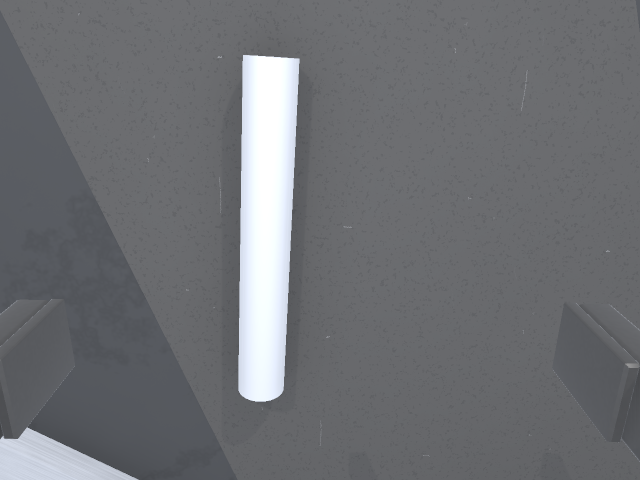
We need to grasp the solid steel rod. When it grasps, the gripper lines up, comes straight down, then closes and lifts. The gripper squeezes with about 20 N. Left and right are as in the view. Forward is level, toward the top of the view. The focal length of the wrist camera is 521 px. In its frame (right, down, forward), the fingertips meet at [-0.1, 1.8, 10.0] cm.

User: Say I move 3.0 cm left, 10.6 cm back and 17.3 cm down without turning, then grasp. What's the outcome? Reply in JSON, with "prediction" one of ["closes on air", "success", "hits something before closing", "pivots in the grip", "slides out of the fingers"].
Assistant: {"prediction": "pivots in the grip"}

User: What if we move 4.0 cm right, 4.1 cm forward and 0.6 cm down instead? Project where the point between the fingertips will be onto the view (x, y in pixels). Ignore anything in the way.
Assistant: [540, 111]

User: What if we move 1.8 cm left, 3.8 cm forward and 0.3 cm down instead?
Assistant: [210, 128]

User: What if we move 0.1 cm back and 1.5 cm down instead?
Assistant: [315, 304]
